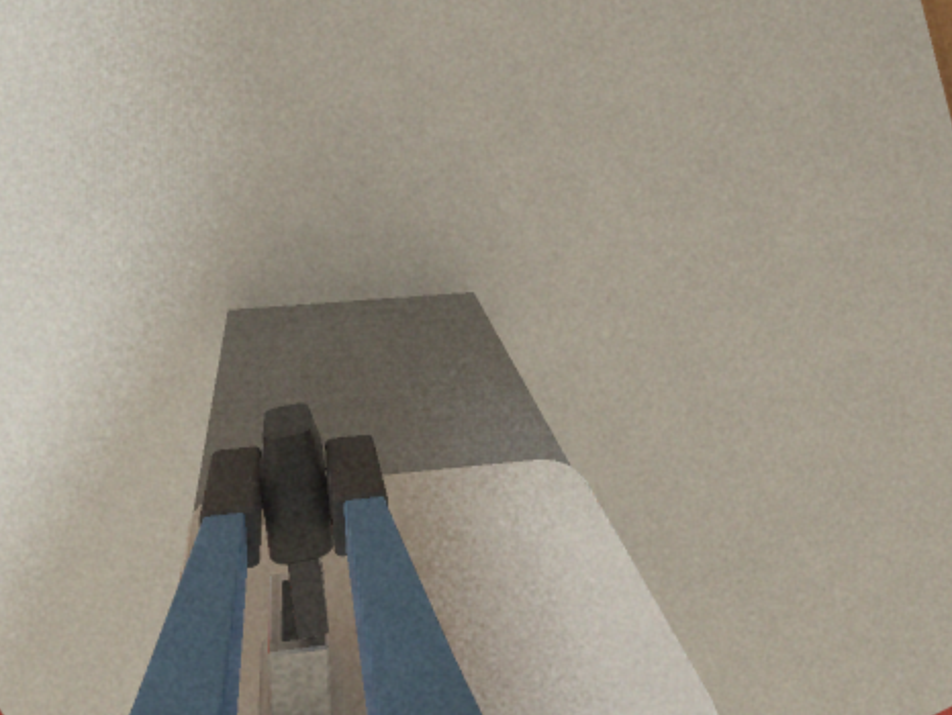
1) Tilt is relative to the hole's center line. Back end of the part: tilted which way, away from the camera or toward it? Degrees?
Away from the camera, 9°

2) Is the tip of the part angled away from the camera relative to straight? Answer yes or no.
no

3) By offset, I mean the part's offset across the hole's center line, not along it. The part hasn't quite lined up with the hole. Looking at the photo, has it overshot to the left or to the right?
It has overshot to the right.

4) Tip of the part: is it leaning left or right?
Right.

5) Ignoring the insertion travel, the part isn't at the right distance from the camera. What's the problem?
It's too close to the camera.

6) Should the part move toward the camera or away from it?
away

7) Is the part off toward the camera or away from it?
toward
